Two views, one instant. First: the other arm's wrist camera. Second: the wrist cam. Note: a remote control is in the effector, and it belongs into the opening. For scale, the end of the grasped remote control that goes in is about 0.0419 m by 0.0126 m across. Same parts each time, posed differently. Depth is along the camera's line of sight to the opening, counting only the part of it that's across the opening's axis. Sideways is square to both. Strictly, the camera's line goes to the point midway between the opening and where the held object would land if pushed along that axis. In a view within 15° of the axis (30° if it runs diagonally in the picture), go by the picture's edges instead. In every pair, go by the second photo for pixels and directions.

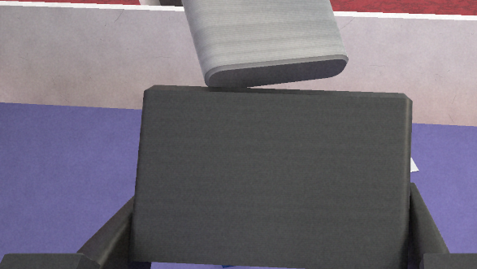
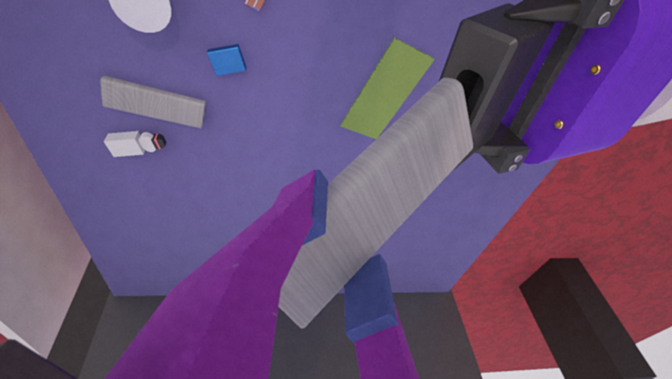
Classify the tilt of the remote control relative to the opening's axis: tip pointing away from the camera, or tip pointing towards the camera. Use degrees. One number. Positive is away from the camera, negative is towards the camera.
-17.7

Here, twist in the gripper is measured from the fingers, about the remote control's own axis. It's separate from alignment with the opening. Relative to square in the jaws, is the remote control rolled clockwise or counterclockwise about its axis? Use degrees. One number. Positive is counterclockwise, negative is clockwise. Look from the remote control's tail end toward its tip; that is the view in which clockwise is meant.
-15.7

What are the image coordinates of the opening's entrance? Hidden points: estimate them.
[457, 111]

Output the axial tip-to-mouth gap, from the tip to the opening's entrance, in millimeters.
6.6

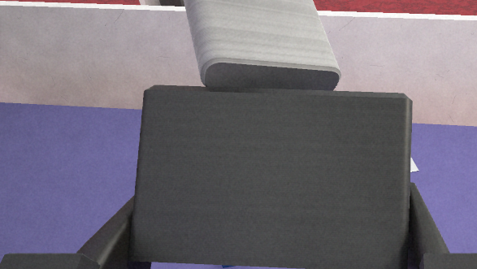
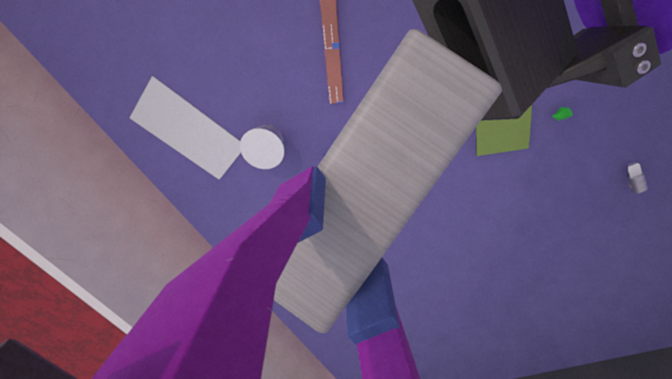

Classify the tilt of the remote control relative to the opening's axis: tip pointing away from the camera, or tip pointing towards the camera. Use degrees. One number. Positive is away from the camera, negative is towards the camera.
-23.2

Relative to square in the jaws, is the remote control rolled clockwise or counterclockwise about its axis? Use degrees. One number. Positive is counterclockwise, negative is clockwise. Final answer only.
26.2

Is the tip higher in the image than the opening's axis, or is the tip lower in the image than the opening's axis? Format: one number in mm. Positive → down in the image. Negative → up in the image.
-0.2

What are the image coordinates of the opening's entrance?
[464, 52]

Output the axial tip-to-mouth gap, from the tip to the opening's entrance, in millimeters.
6.1
